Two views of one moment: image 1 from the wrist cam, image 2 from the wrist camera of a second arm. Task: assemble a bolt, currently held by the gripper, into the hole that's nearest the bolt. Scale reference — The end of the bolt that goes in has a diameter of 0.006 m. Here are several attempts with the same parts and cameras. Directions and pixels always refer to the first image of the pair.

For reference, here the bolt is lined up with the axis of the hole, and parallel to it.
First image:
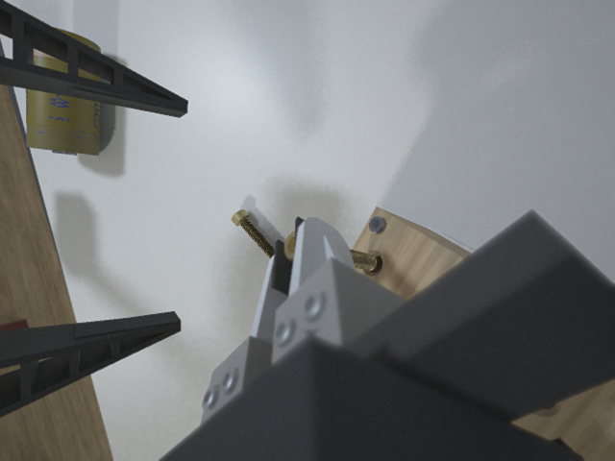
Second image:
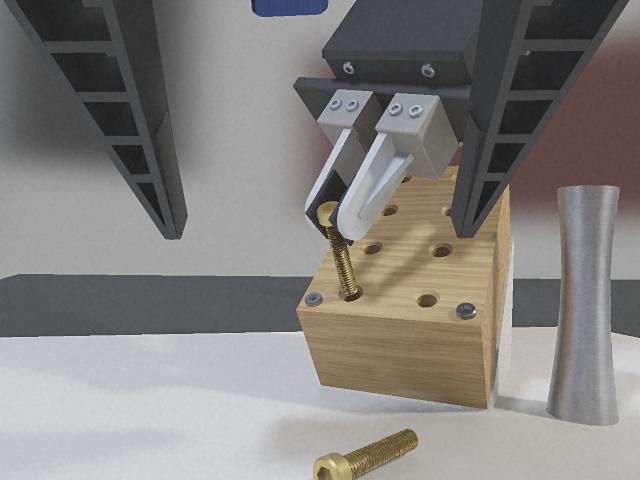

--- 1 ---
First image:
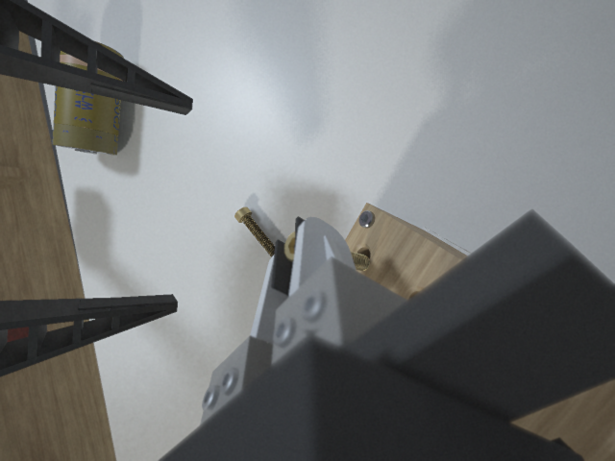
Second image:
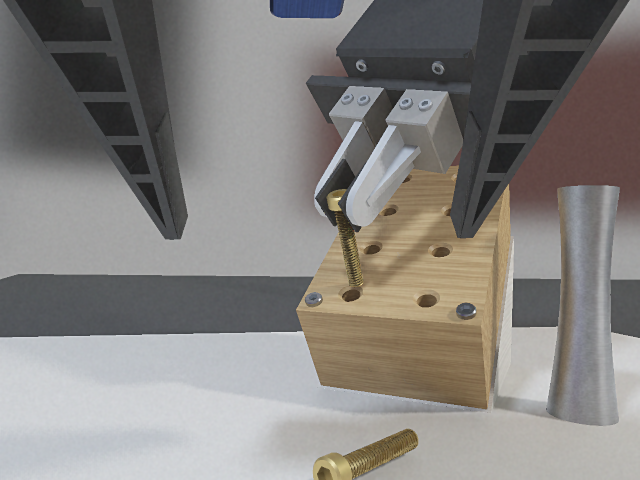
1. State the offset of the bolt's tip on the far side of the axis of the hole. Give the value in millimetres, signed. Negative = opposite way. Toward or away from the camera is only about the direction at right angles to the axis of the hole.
-3.6
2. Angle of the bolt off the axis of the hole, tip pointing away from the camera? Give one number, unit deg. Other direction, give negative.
8
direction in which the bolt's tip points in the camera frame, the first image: [0.66, 0.21, 0.72]
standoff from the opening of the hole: 1.4 mm

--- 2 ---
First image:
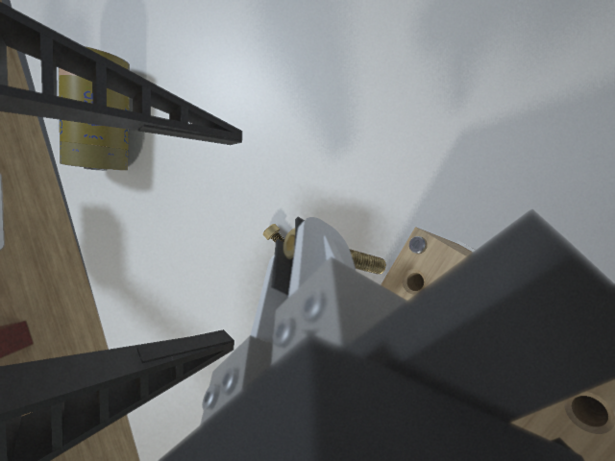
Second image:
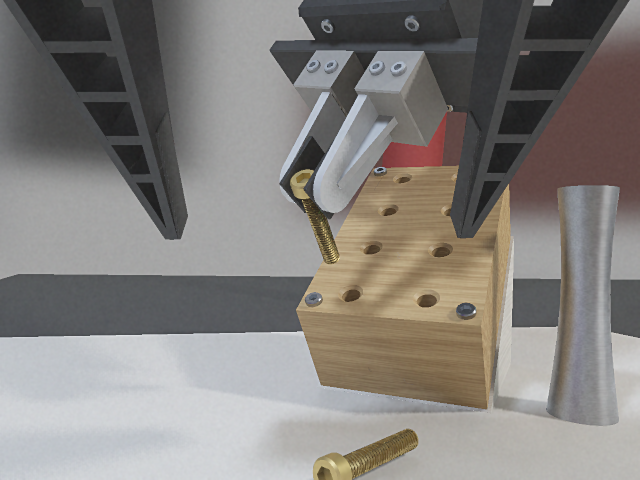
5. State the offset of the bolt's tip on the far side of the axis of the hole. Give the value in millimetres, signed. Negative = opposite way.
2.8
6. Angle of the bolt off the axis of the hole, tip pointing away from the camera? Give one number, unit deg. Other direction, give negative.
-10
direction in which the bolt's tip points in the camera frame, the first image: [0.82, 0.24, 0.53]
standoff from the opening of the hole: 19.5 mm
